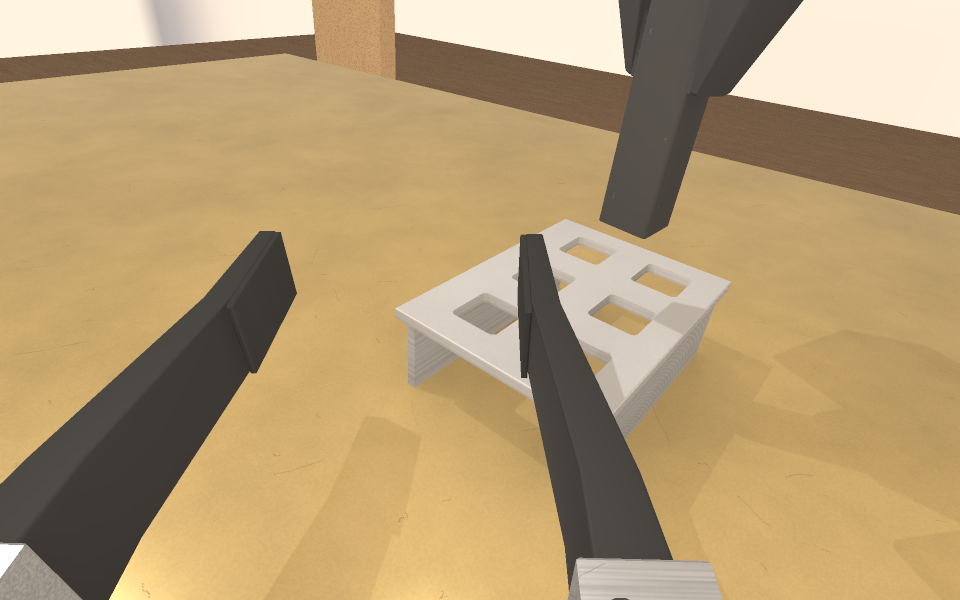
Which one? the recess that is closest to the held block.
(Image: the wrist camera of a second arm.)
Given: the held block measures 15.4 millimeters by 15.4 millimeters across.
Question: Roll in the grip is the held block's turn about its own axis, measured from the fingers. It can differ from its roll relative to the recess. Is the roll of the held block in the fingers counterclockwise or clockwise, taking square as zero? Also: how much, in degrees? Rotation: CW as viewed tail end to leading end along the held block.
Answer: 20° counterclockwise
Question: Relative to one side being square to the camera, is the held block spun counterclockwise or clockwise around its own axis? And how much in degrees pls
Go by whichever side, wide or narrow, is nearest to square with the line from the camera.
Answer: 24° clockwise
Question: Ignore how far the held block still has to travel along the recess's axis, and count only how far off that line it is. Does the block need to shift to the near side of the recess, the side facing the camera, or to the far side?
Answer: near
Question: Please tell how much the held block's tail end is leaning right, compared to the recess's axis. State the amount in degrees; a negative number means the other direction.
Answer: +1
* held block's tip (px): (633, 222)
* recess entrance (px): (622, 313)
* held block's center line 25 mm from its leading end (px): (657, 138)
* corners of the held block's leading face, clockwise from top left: (597, 220), (624, 207), (669, 225), (644, 239)
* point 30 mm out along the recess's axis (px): (645, 227)
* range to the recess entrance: 17.4 cm
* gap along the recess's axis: 28.9 mm
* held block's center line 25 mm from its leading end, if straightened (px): (655, 138)
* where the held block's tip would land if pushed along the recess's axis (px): (613, 303)
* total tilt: 1°
